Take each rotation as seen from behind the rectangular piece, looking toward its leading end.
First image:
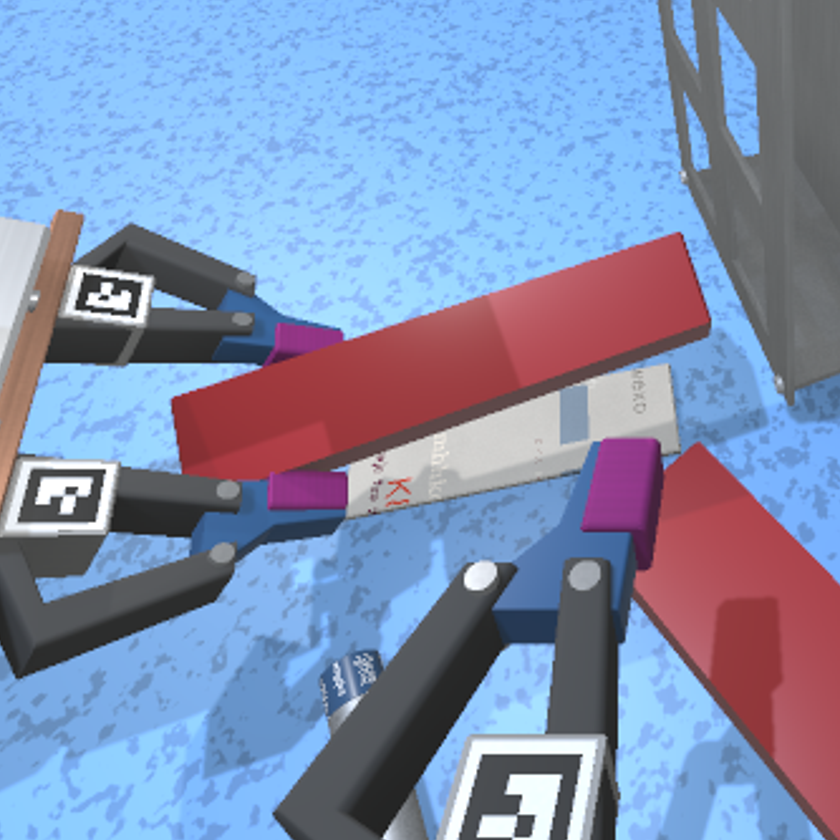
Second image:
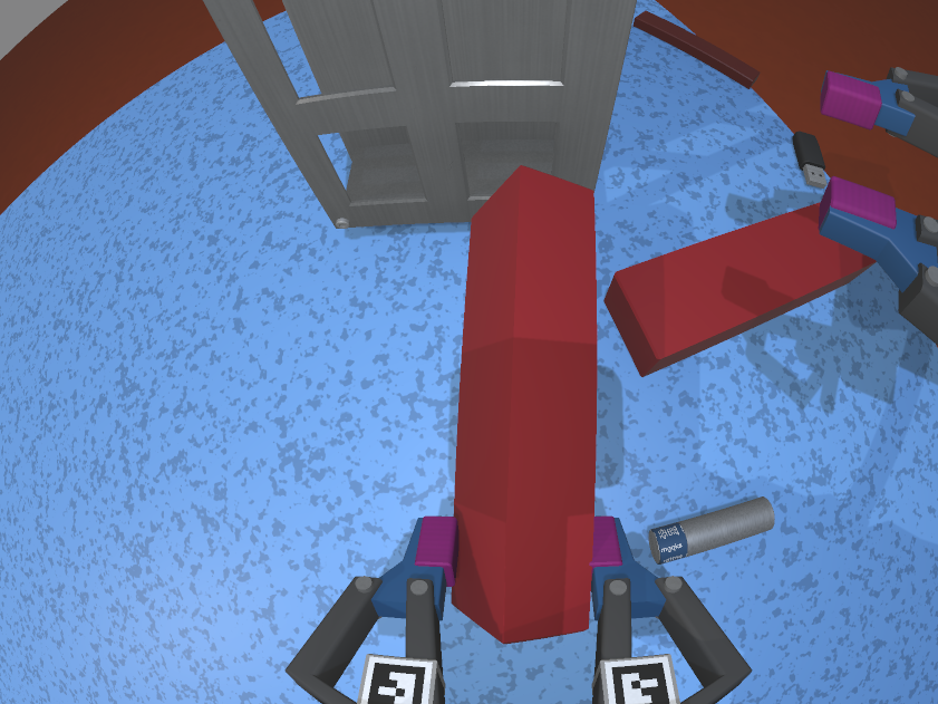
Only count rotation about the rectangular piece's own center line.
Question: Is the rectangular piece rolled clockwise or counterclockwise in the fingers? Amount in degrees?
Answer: clockwise, 27.6°
